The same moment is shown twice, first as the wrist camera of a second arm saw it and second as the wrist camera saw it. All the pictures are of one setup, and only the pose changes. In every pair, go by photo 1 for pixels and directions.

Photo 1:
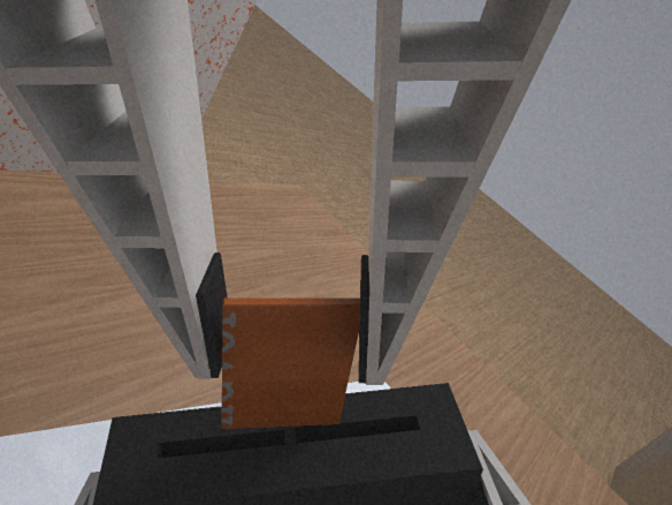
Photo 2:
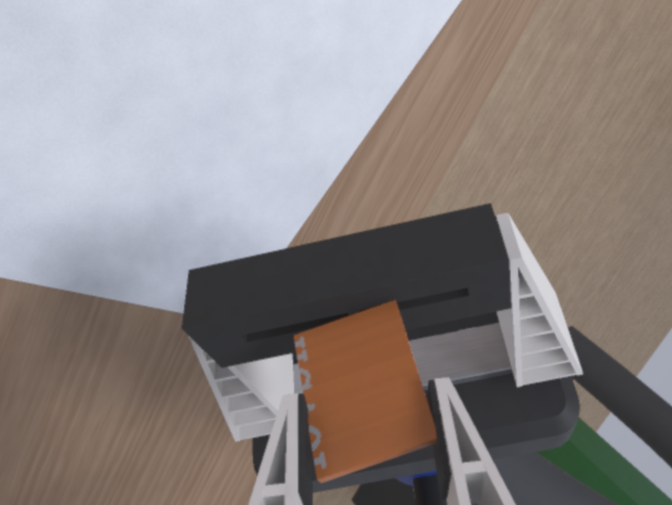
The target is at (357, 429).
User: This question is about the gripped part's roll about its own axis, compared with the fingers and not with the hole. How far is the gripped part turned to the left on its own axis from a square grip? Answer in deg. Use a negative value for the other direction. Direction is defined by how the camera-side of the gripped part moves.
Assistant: -12.2

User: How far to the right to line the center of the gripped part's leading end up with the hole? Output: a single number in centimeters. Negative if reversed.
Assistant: 1.57

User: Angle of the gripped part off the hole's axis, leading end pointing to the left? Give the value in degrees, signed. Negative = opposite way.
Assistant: 7.6

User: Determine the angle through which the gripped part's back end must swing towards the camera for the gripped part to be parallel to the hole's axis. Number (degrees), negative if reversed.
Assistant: 2.4

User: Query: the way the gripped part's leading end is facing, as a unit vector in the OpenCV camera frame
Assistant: [-0.11, 0.80, 0.59]

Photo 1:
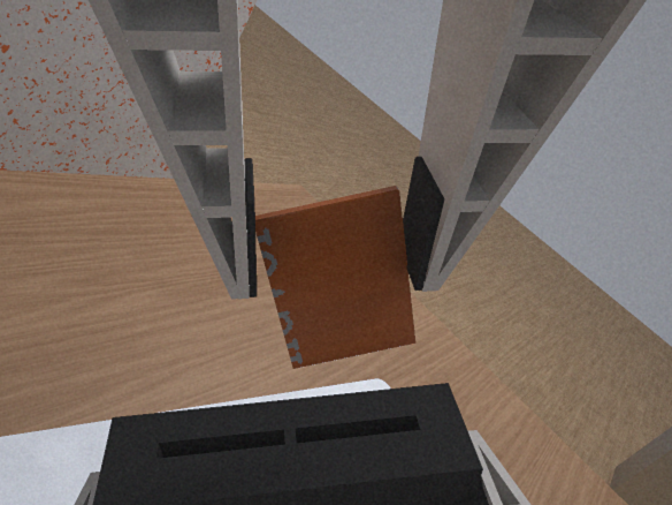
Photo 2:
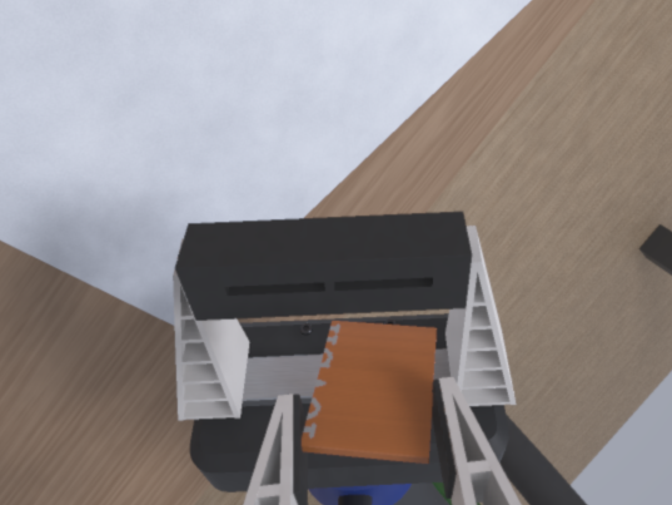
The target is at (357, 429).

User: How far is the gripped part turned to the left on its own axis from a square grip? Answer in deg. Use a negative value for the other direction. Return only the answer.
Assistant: 1.2

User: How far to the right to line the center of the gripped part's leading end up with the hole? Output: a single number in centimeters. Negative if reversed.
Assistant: 0.14

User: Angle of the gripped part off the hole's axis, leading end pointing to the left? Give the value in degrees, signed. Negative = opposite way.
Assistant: -10.0

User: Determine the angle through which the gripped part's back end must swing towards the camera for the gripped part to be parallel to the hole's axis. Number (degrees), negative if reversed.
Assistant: 5.6

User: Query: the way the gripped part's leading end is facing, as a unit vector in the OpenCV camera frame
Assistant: [0.19, 0.83, 0.52]

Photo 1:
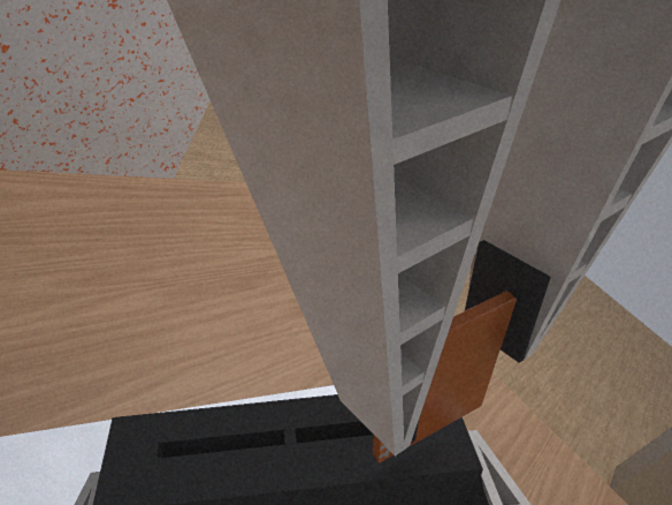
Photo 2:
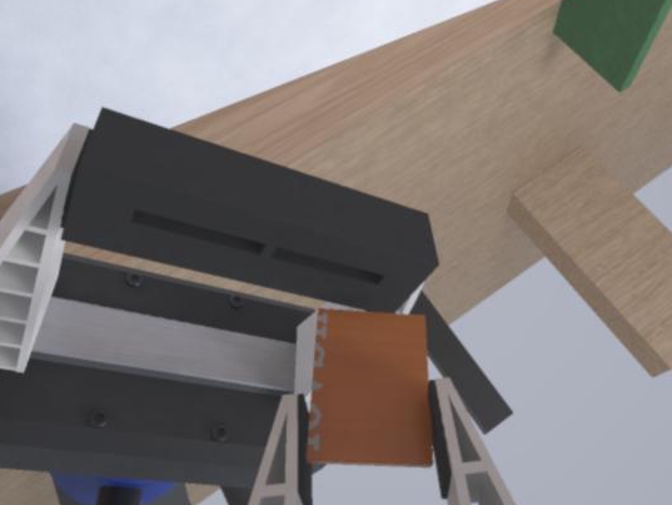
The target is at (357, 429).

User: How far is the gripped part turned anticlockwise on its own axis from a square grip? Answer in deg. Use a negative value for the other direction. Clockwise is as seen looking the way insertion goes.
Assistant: -9.1

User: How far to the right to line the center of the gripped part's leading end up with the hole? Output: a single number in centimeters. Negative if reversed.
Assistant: -1.38

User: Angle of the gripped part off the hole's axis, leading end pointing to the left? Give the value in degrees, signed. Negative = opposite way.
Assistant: -0.4

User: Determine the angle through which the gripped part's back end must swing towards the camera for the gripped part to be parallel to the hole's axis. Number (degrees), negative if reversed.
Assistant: -7.3

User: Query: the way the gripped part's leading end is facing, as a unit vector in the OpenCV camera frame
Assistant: [0.06, 0.70, 0.71]

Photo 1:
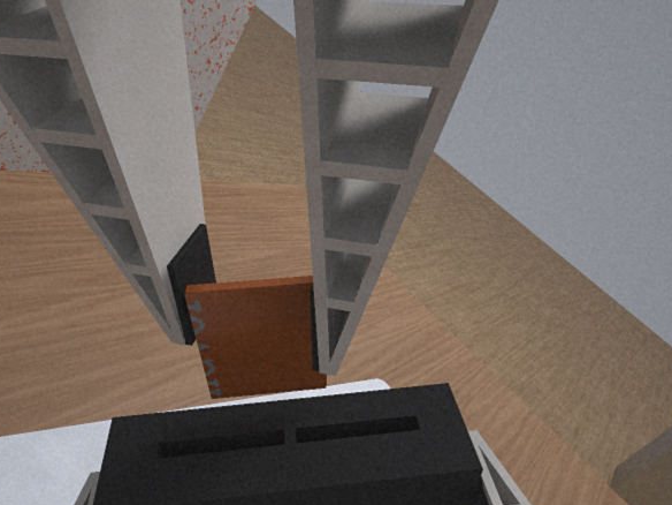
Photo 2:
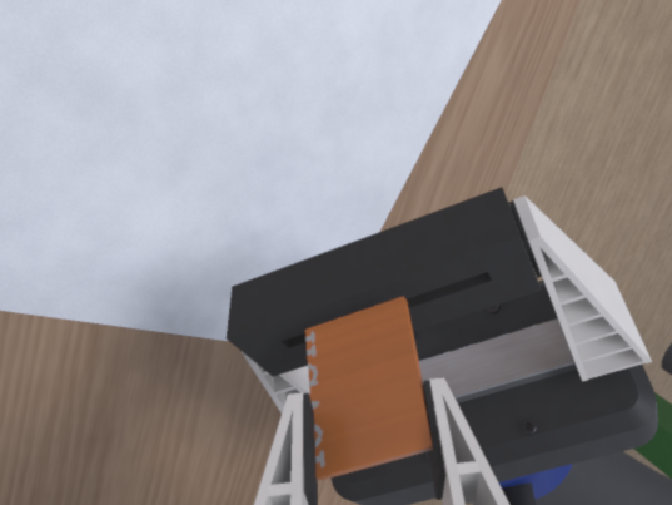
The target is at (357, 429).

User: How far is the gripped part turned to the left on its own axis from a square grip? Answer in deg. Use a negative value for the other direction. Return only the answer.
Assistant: -21.6

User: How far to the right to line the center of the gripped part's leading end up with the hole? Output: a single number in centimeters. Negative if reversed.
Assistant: 1.81

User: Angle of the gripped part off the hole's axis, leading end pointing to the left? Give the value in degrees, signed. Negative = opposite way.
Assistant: 0.8

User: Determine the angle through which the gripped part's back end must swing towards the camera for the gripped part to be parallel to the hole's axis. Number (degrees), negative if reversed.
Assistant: -6.5

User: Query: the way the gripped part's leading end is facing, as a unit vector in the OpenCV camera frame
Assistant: [0.00, 0.71, 0.71]

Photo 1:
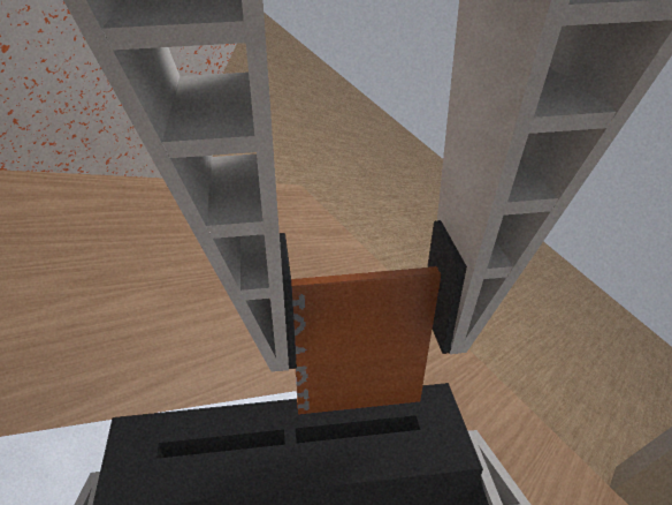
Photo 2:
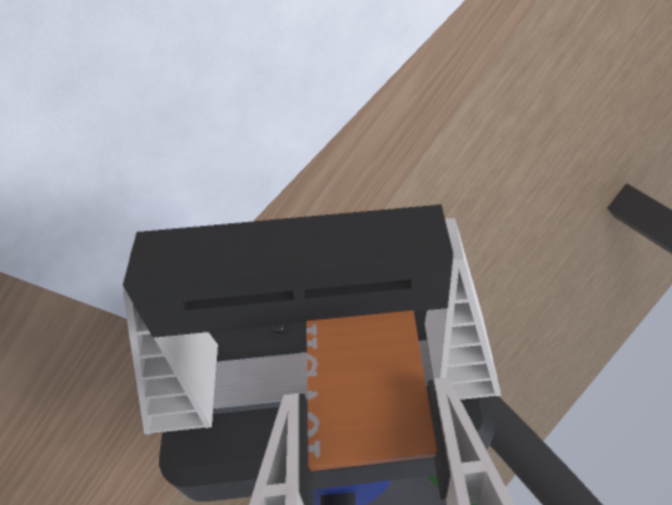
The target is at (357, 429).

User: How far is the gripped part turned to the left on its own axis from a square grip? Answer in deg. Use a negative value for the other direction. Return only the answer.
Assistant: 0.0

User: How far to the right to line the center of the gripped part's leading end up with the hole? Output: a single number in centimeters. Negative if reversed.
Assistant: 0.00

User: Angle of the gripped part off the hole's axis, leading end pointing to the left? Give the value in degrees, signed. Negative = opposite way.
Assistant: 0.0

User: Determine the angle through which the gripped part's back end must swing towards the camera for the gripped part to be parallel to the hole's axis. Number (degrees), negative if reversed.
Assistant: 0.0

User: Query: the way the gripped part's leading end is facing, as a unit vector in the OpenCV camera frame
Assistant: [0.02, 0.78, 0.62]

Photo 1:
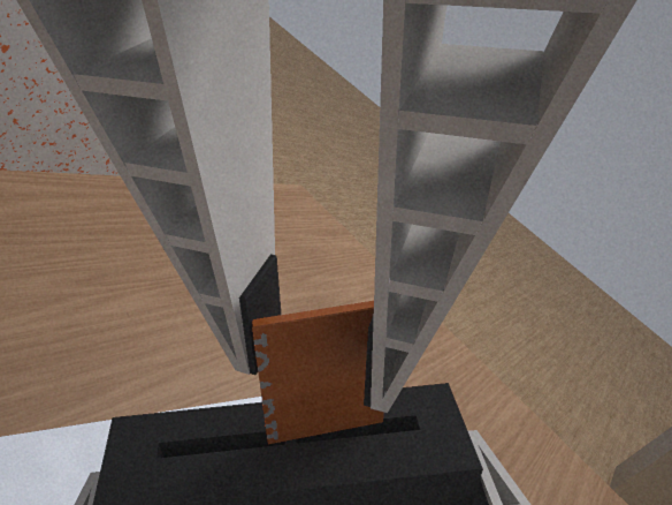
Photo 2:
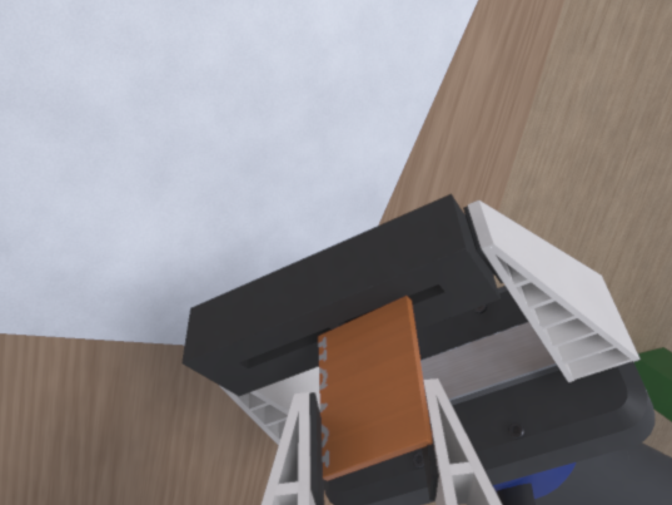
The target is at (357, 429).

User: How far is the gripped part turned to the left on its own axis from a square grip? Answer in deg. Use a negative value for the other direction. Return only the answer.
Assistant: -31.9

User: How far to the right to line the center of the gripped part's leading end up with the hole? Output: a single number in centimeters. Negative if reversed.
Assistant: 0.66

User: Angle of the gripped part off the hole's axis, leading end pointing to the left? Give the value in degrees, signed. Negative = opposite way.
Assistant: -0.5

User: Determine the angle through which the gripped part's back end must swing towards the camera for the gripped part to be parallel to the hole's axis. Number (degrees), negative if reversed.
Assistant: 0.8

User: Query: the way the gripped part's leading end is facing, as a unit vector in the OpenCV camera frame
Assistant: [0.03, 0.79, 0.61]
